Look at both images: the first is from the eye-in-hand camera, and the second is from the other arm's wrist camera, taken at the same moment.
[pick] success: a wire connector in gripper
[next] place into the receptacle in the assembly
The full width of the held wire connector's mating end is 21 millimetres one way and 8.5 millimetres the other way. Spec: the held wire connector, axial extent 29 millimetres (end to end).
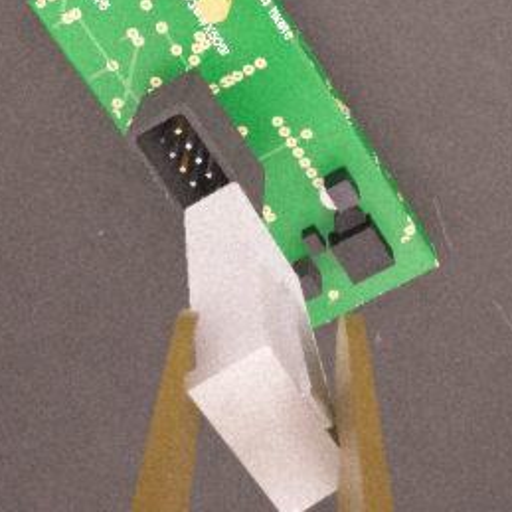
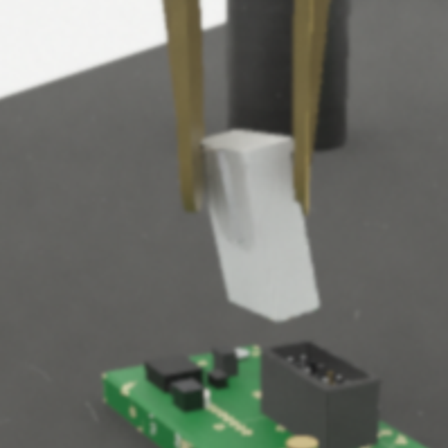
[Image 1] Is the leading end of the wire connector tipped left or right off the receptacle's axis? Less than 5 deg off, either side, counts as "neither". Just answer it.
Left
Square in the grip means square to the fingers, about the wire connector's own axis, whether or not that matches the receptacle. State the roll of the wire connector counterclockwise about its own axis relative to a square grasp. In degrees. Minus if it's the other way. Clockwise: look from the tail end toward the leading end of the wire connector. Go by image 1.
29
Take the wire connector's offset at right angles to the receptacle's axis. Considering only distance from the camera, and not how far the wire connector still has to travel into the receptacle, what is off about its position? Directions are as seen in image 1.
It is too far from the camera
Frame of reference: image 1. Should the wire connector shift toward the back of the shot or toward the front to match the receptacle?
Toward the front
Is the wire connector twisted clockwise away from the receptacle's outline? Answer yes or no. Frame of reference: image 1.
Yes
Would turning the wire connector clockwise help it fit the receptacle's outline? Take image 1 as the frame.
No.
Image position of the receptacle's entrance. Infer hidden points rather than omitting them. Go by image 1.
(194, 178)
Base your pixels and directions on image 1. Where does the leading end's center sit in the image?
(243, 246)
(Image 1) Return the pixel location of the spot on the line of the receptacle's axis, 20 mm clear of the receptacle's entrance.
(172, 272)
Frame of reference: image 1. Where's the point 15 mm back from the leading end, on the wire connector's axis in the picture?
(258, 330)
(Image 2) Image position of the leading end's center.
(273, 304)
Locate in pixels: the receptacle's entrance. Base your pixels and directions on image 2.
(318, 362)
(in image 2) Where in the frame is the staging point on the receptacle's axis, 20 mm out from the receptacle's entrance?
(320, 250)
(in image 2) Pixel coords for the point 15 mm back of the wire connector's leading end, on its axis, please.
(256, 221)
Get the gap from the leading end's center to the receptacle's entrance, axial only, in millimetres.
9 mm
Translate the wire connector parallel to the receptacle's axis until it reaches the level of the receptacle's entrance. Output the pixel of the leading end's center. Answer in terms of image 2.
(273, 352)
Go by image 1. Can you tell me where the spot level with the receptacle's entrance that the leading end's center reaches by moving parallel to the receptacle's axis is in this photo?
(247, 207)
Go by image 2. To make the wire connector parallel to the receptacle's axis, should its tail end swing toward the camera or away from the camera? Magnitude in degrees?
Toward, 1 deg
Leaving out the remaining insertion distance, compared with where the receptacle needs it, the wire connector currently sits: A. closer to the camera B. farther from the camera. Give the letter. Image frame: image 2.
B
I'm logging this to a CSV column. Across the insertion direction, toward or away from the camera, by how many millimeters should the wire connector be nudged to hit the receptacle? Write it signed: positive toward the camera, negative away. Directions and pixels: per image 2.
5
